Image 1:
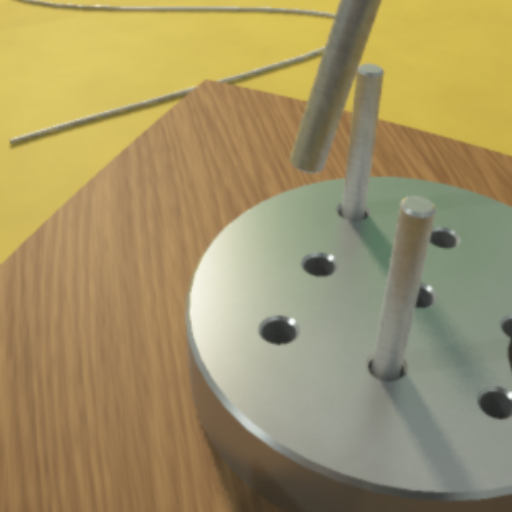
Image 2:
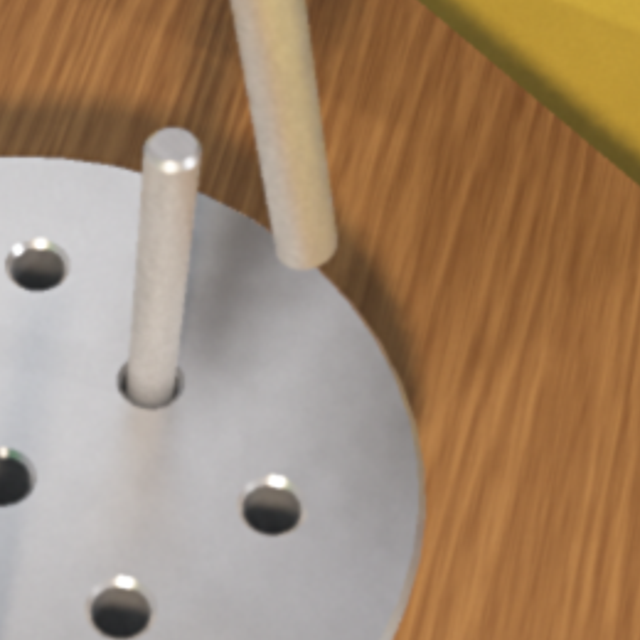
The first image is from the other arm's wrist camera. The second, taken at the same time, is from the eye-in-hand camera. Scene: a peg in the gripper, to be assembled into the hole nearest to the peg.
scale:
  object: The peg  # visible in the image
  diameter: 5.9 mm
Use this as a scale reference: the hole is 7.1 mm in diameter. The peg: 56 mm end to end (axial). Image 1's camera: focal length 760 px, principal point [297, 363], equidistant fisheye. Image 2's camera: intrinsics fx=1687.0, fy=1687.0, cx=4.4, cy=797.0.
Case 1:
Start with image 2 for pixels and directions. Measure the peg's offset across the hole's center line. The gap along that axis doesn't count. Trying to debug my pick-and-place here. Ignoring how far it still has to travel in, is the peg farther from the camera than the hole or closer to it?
Farther
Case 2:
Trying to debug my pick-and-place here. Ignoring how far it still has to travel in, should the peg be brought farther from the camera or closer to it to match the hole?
Closer
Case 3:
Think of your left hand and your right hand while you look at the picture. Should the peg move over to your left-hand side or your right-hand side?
It should move over to the right-hand side.
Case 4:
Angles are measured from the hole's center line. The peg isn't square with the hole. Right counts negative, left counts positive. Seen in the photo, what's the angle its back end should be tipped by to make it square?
-14.2°
